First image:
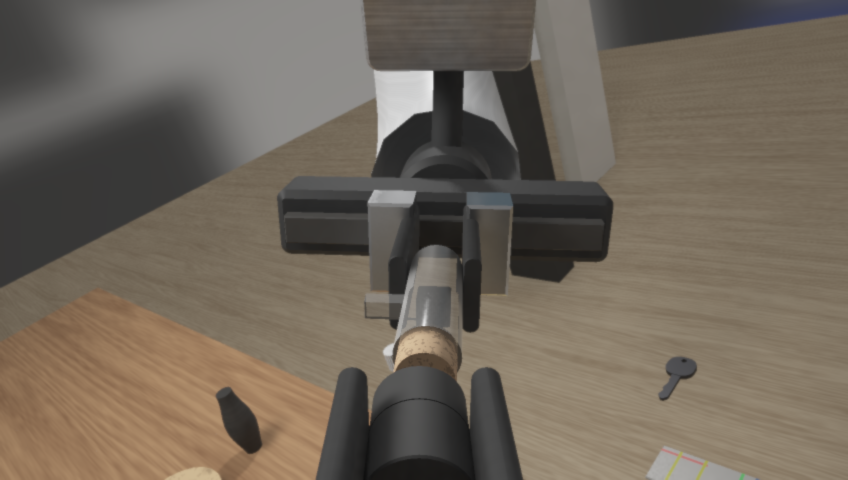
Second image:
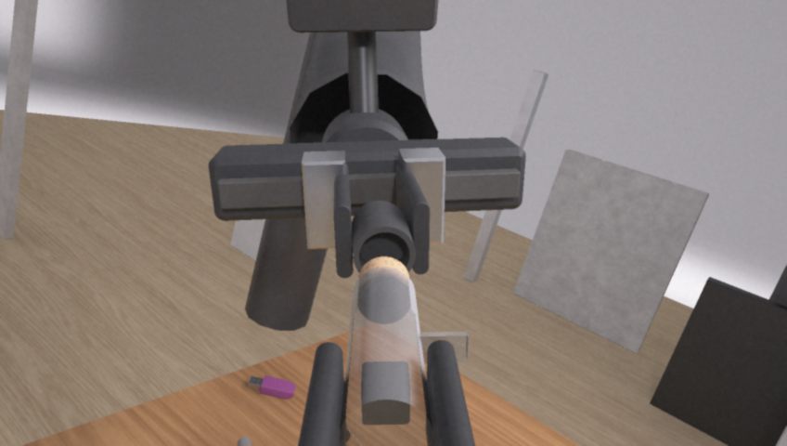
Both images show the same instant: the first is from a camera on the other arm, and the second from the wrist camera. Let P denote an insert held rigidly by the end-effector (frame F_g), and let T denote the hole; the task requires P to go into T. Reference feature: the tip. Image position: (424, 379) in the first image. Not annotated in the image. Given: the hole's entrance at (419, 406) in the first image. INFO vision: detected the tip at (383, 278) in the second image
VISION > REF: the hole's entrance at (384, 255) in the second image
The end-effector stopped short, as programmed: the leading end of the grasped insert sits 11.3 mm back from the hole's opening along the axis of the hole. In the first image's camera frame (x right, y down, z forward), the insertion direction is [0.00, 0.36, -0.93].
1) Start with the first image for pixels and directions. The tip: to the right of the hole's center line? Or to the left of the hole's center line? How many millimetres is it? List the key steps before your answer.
Tip at (424, 379), hole at (419, 406)
Gap along the axis ≈ 11.3 mm
Pushed straight in, it lands at (425, 413)
Its miss has a component of 5.8 px to the right
Scale that way ≈ 5.12 px/mm
Offset = 5.8 / 5.12 = 1.1 mm
Answer: Right, 1.1 mm
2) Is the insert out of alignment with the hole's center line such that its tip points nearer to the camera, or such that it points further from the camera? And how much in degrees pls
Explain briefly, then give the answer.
Tip at (424, 379)
50 mm back along its center line: (435, 281)
If it were straight, that would be at (423, 279)
The difference has a component of 1.7 px further from the camera
At about 3.08 px/mm, that's 1.7 / 3.08 = 0.6 mm
Its tail end leans asin(0.6 / 50) = 1° that way, so its tip points nearer to the camera
Answer: Nearer, 1 deg
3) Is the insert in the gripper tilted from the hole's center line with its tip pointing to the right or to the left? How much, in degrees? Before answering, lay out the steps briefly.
Tip at (424, 379)
50 mm back along its center line: (435, 281)
If it were straight, that would be at (423, 279)
The difference has a component of 12.1 px to the right
At about 3.4 px/mm, that's 12.1 / 3.4 = 3.6 mm
Its tail end leans asin(3.6 / 50) = 4° that way, so its tip points to the left
Answer: Left, 4 deg
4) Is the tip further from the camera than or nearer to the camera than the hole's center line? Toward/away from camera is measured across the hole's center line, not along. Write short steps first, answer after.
The first image: tip at (424, 379), hole at (419, 406)
The second image: tip at (383, 278), hole at (384, 255)
Let g be the gap along the axis, d the offset away from the first image's camera, and s the offset to the right in the first image
s ≈ 1.1 mm
In the first image it looks 5.5 mm out along the axis: 0.61 g - 0.8 d + 0.01 s = 5.5
In the second image it looks 6.1 mm out along the axis: 0.42 g + 0.9 d - 0.15 s = 6.1
Solving: g = 11.2 mm, d = 1.7 mm
Answer: Further
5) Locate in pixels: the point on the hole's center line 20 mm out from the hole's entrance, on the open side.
(419, 350)
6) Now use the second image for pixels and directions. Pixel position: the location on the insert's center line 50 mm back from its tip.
(385, 402)
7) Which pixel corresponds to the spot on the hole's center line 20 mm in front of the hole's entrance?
(390, 287)
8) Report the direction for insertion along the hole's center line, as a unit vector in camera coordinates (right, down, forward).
[-0.09, -0.35, 0.93]
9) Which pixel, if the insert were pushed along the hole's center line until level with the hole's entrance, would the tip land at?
(380, 261)
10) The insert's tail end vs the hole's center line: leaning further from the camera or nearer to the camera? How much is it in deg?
0 deg
